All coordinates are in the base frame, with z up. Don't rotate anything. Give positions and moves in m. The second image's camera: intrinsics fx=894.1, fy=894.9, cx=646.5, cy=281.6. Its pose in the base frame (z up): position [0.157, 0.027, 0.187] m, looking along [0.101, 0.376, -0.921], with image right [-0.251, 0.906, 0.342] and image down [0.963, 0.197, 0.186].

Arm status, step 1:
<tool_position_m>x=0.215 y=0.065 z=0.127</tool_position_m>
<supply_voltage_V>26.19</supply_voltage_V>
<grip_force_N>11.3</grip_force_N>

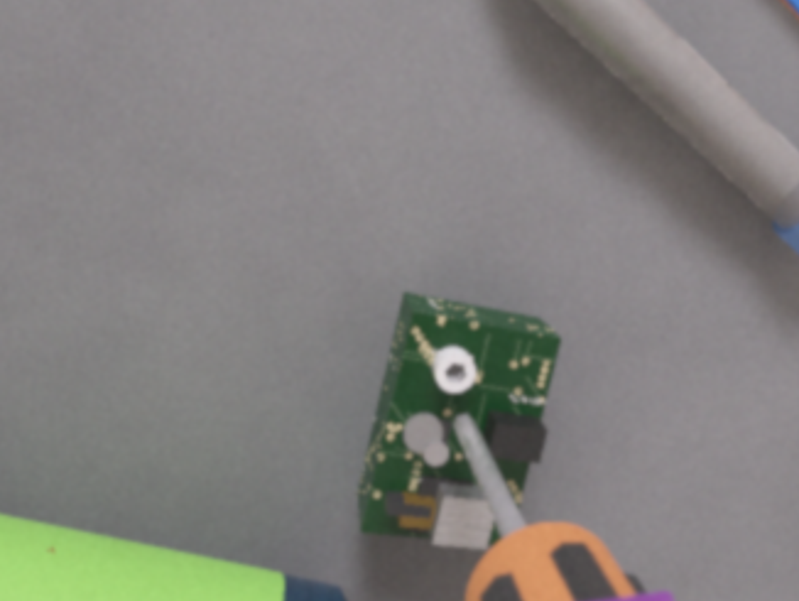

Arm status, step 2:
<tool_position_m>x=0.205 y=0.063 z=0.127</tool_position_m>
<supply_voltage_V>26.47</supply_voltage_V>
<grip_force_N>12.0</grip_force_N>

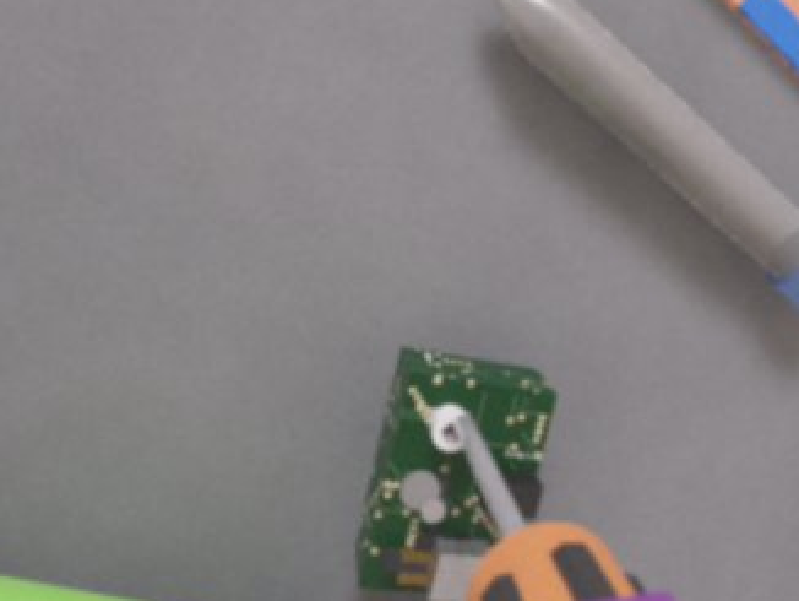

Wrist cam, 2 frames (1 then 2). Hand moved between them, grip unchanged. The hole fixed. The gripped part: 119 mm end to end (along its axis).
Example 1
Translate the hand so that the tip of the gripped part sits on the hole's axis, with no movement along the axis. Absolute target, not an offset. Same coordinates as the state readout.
x=0.208 y=0.062 z=0.127
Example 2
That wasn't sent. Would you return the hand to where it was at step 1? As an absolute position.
x=0.215 y=0.065 z=0.127
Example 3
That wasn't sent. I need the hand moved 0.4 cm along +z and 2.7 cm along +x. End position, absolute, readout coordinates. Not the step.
x=0.232 y=0.063 z=0.131
